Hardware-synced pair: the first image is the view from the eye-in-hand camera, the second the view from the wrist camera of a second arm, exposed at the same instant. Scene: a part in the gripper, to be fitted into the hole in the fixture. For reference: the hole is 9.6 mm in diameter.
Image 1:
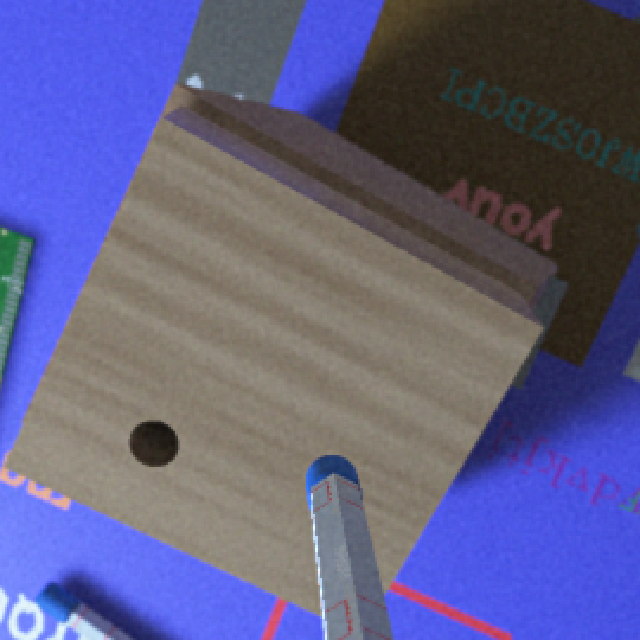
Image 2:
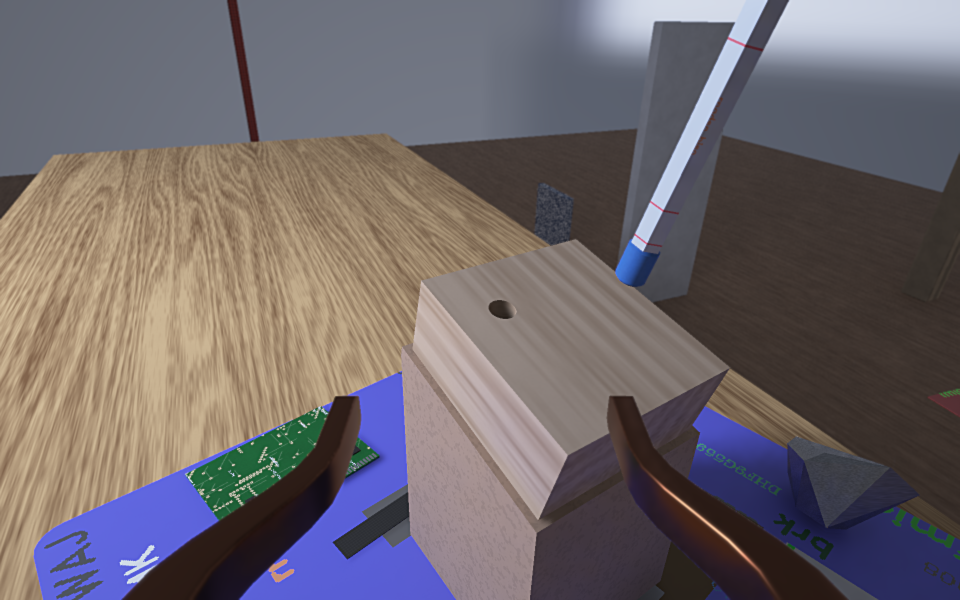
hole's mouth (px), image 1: (154, 444)
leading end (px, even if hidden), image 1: (331, 478)
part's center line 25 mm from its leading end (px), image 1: (339, 524)
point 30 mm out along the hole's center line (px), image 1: (132, 497)
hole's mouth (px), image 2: (502, 309)
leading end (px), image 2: (629, 279)
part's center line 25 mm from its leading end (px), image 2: (665, 205)
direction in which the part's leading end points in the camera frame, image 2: [-0.23, 0.76, 0.61]
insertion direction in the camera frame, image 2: [-0.17, 0.76, 0.63]
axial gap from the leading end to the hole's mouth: 28.9 mm
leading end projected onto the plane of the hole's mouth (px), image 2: (599, 348)
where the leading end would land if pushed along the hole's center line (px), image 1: (331, 429)
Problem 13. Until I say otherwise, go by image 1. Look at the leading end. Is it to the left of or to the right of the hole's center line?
right
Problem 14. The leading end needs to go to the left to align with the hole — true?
yes
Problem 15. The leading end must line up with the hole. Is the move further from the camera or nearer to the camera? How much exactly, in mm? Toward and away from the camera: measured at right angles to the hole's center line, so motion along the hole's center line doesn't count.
10.3 mm further
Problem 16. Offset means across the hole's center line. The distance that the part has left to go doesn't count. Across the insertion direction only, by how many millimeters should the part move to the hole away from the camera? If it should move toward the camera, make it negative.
+10.3 mm
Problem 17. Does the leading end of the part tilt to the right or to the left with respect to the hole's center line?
left
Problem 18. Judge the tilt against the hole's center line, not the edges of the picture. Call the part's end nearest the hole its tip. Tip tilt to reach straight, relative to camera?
3° toward the camera.
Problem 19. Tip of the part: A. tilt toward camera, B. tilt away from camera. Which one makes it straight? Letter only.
A
